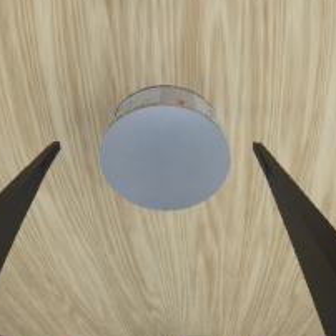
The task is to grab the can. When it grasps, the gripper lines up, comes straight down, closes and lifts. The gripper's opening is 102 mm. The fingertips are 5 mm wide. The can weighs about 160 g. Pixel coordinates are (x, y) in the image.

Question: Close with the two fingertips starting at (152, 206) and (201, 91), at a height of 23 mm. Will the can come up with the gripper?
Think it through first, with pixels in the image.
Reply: Way in: clear.
The fingers overlap it by 12 mm from their tips.
Width at the pads: 83 mm
Once gripped, the pads press on it about 5° from head-on.
Weight: about 160 g
Center of mass: (165, 150), 7 mm horizontally from the middle of where it's gripped
The pads can hold that.
Answer: Yes.
